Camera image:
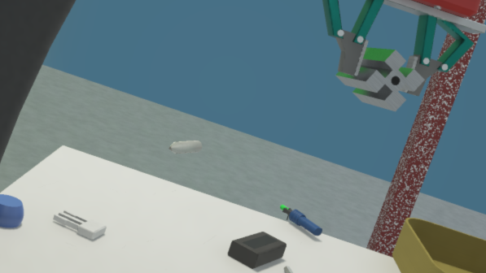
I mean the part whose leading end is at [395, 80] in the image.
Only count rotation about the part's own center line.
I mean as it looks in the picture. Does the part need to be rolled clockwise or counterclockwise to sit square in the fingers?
Counterclockwise
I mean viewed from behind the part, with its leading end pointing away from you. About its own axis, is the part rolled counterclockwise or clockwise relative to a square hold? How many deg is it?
Counterclockwise, 27 deg
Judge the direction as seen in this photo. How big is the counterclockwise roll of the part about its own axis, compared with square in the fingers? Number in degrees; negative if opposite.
-27
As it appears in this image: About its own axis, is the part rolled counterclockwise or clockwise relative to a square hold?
Clockwise
